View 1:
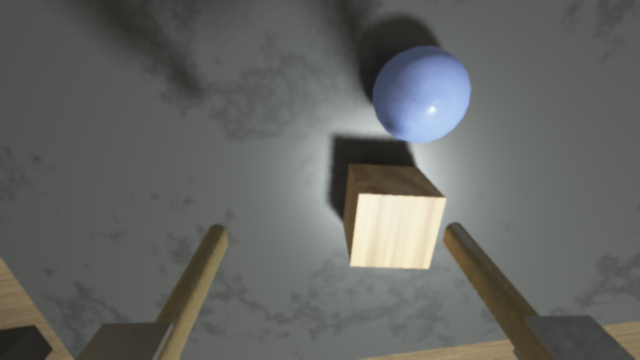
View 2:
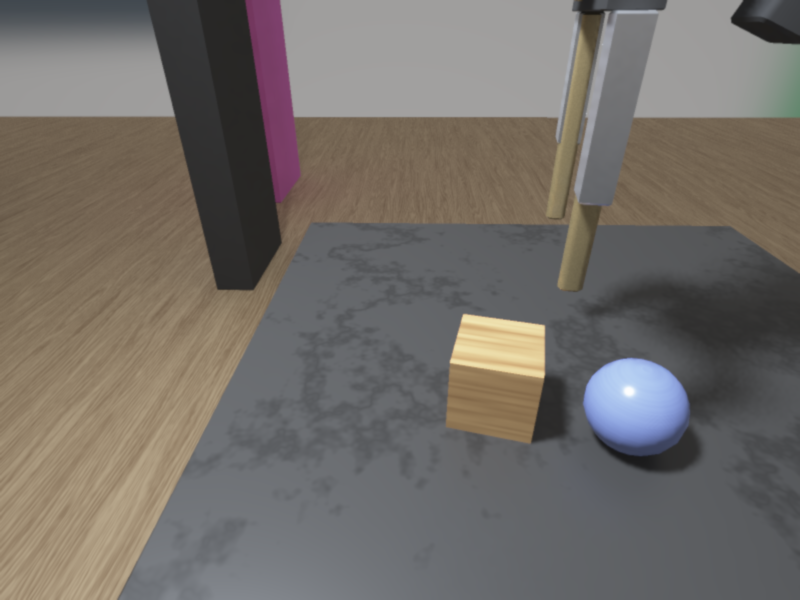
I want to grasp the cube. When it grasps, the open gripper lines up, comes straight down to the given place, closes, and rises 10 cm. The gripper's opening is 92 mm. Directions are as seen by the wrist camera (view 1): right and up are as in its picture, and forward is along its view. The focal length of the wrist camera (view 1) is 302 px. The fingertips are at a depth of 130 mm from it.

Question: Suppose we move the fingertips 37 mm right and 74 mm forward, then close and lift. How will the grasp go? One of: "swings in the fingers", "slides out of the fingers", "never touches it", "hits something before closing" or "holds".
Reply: holds

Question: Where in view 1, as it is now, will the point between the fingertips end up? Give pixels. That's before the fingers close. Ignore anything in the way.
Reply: (385, 214)

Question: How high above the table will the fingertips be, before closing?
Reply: 30 mm

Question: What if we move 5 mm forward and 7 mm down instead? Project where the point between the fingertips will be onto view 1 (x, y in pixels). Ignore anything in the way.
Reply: (335, 247)

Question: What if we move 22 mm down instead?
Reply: (336, 285)

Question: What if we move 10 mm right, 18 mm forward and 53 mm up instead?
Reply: (354, 118)

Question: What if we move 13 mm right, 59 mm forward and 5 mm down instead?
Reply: (352, 224)

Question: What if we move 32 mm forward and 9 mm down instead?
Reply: (333, 240)

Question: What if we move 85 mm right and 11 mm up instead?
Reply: (533, 207)

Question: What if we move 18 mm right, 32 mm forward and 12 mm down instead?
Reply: (366, 245)

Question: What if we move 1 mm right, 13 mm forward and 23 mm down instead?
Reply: (337, 277)
